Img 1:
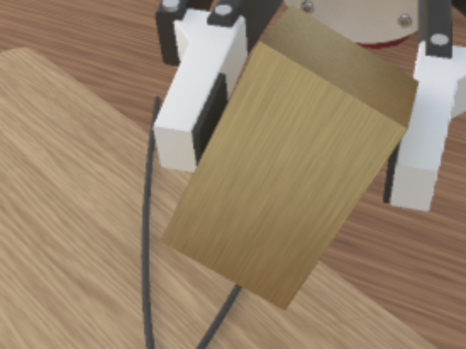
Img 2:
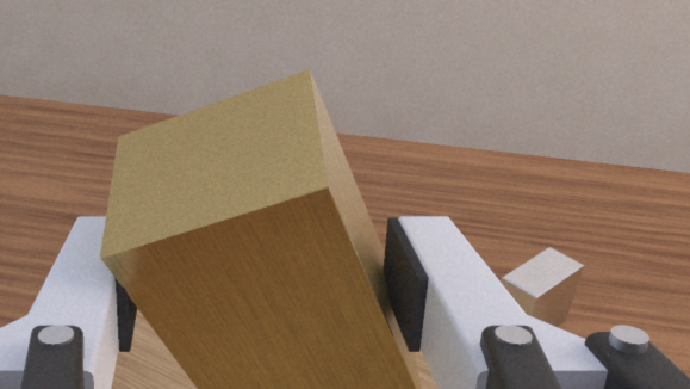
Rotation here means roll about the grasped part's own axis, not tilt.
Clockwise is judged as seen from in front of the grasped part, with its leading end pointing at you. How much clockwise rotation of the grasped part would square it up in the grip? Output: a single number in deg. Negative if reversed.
-23

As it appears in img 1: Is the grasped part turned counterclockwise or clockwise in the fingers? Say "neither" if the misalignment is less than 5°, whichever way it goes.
Clockwise

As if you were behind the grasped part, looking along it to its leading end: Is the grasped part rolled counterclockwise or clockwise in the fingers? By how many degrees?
23° counterclockwise
